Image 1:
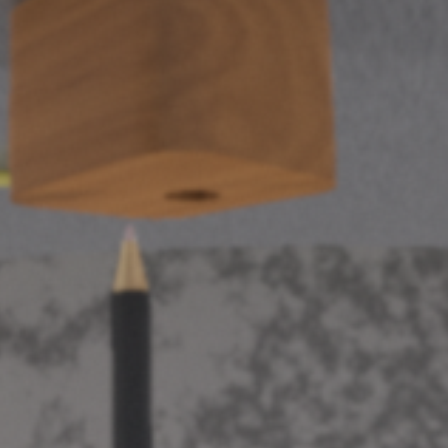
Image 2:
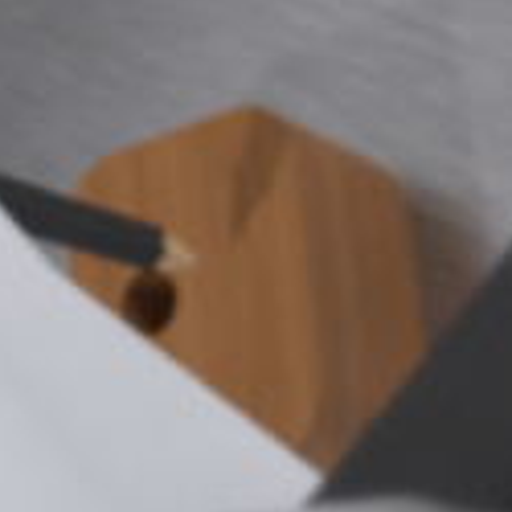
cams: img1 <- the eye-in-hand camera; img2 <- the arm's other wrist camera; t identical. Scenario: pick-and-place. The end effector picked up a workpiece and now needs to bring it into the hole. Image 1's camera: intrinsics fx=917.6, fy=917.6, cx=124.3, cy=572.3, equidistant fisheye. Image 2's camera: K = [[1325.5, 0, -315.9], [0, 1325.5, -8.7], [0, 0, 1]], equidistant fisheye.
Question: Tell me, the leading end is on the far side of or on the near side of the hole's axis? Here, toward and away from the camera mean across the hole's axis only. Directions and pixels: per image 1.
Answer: near side
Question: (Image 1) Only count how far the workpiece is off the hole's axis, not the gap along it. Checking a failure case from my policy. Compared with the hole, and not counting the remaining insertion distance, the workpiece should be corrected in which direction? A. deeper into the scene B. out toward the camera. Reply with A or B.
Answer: A
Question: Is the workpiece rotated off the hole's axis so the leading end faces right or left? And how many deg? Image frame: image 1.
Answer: 0 degrees
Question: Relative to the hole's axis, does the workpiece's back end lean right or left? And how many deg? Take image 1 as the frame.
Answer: 0 degrees
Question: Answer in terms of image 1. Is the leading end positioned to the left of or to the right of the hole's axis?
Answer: left
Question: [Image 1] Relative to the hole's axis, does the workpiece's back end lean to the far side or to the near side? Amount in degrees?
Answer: 0 degrees
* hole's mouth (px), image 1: (192, 195)
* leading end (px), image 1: (129, 225)
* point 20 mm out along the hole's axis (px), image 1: (194, 301)
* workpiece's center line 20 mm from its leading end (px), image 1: (131, 336)
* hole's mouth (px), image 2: (149, 302)
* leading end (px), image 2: (196, 262)
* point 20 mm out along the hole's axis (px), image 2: (65, 280)
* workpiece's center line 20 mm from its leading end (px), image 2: (111, 236)
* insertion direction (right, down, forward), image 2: [0.81, 0.31, 0.49]
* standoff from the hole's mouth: 7 mm
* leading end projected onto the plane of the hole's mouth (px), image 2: (221, 270)
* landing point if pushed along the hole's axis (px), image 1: (129, 188)
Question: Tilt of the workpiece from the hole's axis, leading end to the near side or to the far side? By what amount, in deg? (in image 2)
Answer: 0 degrees
